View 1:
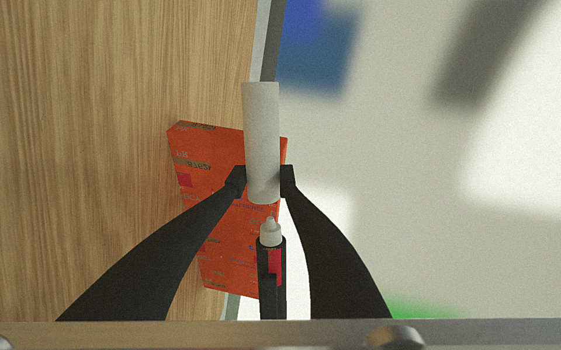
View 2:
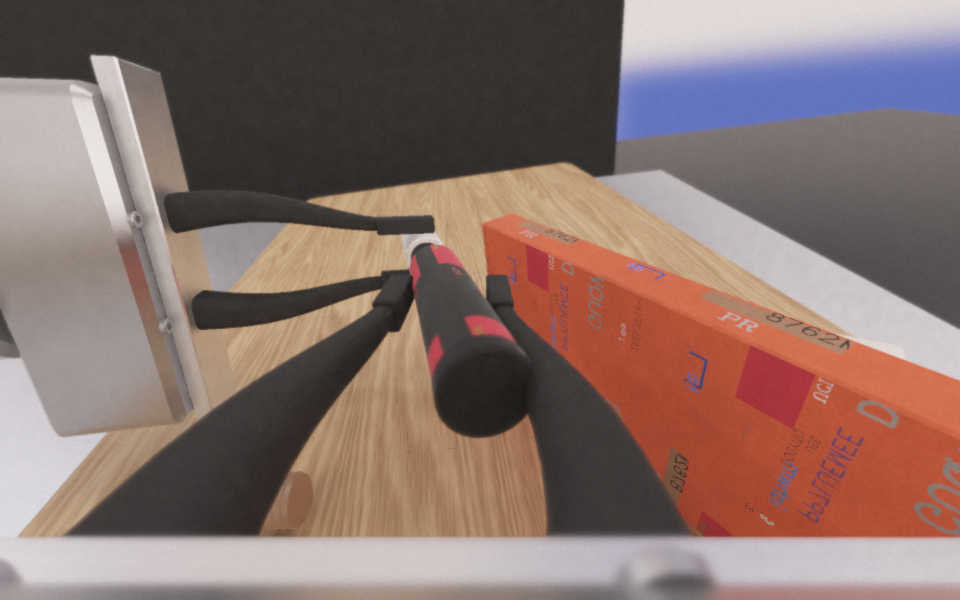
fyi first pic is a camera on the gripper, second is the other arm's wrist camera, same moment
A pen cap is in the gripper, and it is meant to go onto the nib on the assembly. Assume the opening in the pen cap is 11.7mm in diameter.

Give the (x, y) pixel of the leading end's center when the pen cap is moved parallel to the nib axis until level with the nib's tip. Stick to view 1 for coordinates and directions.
(265, 218)
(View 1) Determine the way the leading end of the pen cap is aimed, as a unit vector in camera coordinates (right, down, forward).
[0.01, 0.94, 0.33]
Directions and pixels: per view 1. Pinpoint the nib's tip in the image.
(270, 217)
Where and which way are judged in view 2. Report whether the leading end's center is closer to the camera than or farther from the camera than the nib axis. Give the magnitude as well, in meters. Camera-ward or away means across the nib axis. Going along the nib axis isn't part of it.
Farther, 0.002 m
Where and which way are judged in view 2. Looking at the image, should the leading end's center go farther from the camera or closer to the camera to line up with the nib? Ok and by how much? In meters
Closer, 0.002 m
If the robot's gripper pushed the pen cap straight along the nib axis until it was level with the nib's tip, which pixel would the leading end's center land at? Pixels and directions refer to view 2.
(429, 266)
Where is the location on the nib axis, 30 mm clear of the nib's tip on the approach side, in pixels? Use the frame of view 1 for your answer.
(268, 156)
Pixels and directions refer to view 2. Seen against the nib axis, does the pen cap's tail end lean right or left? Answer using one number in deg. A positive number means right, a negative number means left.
0
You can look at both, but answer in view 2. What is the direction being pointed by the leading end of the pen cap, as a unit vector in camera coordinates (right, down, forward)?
[0.22, 0.34, -0.92]
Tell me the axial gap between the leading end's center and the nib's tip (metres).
0.011 m
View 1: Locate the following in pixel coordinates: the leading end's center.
(264, 197)
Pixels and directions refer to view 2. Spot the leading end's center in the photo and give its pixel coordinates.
(426, 258)
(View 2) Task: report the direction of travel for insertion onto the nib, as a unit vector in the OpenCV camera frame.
[0.22, 0.34, -0.92]
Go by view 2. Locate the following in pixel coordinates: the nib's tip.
(430, 258)
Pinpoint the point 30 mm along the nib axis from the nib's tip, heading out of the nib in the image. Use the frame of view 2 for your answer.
(422, 240)
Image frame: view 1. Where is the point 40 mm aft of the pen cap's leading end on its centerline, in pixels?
(260, 106)
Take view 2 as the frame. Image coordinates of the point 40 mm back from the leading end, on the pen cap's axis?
(418, 236)
